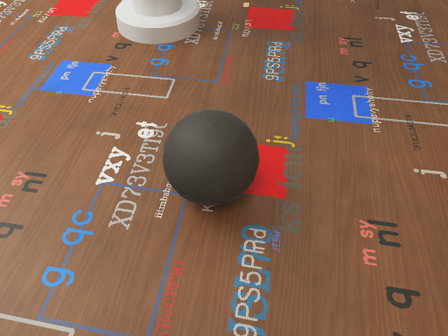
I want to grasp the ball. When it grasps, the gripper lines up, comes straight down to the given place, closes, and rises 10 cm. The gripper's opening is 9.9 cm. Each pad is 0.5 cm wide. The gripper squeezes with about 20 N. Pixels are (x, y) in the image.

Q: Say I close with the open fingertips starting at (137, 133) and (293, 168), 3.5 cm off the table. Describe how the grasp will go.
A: It's held firmly, and lifts cleanly.
